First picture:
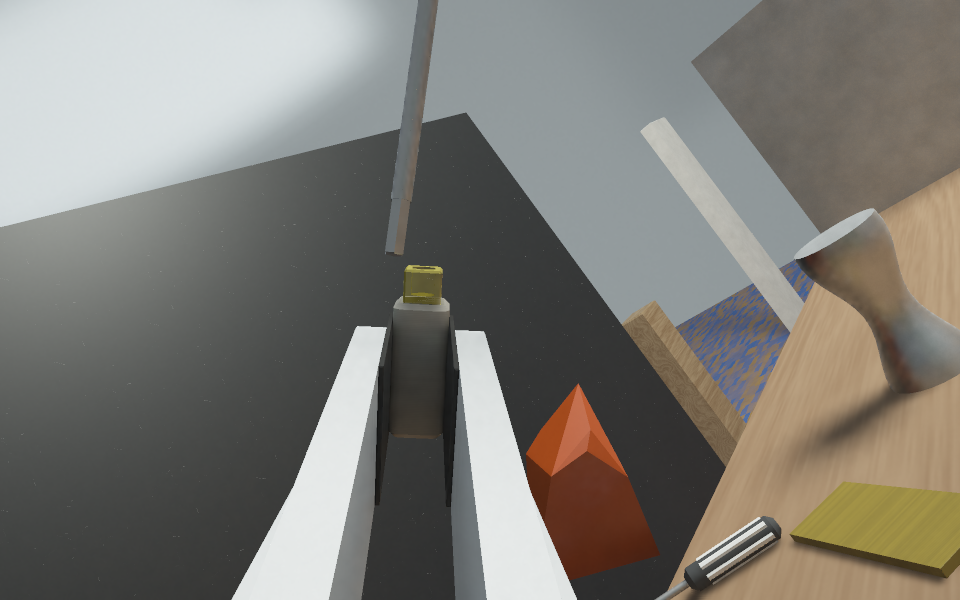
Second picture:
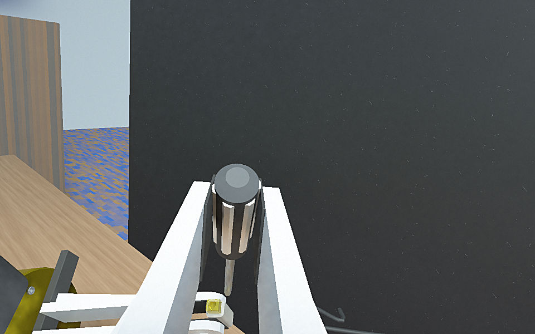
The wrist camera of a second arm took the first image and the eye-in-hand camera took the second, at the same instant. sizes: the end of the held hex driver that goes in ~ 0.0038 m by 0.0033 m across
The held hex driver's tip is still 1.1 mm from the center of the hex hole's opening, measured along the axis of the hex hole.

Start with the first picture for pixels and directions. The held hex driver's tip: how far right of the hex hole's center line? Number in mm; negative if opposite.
-5.3
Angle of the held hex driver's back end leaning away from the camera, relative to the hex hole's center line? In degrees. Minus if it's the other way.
15
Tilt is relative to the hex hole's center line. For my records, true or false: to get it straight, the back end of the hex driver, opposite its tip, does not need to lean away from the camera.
True
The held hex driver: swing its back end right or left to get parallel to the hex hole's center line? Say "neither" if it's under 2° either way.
Left
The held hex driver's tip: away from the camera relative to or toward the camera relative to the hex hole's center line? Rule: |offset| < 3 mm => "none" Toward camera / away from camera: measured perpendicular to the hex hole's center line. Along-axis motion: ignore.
Away
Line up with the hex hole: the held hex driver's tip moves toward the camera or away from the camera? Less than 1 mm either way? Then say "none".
Toward
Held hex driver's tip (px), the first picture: (393, 254)
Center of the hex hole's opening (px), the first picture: (424, 268)
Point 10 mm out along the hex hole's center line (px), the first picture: (426, 208)
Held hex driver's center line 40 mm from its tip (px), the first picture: (422, 45)
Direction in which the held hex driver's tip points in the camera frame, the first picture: [-0.12, 0.99, -0.12]
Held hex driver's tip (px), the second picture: (227, 292)
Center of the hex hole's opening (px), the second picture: (212, 304)
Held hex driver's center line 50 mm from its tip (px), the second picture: (230, 263)
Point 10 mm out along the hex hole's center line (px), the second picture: (207, 298)
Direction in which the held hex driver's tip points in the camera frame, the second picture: [-0.10, 0.54, 0.84]
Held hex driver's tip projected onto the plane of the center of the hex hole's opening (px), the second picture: (228, 293)
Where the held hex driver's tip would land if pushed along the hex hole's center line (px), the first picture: (393, 261)
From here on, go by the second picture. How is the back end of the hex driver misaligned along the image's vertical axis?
Tilted down
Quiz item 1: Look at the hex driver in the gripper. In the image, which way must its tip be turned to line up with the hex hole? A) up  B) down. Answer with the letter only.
B
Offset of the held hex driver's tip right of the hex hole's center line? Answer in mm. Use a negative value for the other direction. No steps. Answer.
8.3
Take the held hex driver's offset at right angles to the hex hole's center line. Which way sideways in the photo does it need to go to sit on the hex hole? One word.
left
